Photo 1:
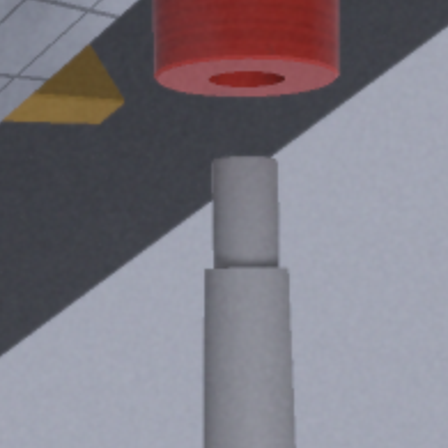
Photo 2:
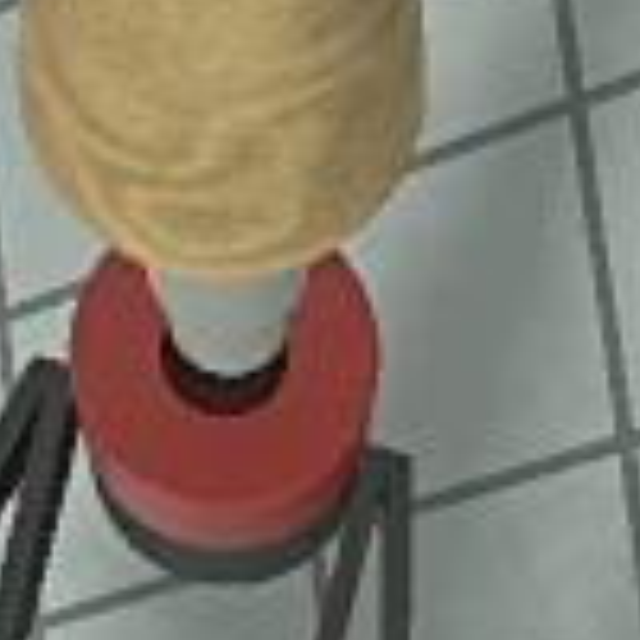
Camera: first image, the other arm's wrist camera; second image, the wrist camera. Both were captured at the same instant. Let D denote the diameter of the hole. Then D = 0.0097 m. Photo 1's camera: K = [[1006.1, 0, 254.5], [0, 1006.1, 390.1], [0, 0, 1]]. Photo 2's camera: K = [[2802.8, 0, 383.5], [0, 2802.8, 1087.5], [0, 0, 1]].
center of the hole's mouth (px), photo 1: (246, 79)
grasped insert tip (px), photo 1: (244, 160)
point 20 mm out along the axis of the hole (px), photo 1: (248, 238)
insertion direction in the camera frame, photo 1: [-0.01, -1.00, -0.10]
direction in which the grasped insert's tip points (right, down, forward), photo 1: [-0.02, -1.00, -0.10]
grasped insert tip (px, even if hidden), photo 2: (228, 316)
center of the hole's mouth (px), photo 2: (224, 352)
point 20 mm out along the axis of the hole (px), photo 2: (222, 271)
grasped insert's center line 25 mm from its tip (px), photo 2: (225, 200)
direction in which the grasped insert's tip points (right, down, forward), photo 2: [-0.05, 0.01, 1.00]
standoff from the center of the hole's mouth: 10.1 mm
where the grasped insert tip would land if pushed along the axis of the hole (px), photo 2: (229, 354)
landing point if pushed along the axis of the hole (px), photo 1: (243, 79)
